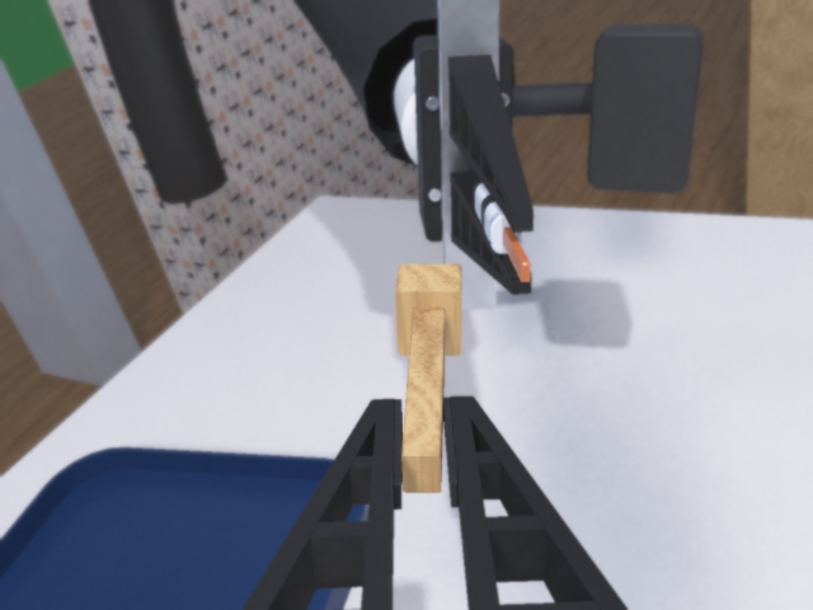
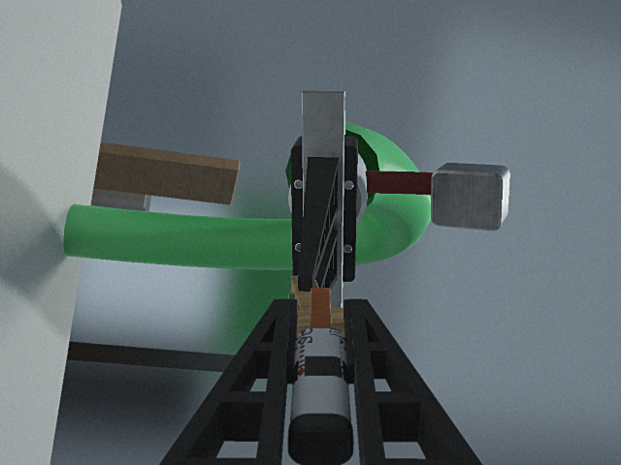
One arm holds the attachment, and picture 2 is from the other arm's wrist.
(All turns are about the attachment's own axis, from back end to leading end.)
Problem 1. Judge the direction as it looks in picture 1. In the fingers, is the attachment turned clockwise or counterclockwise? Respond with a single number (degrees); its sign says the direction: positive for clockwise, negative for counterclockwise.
0
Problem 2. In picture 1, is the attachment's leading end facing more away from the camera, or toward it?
away
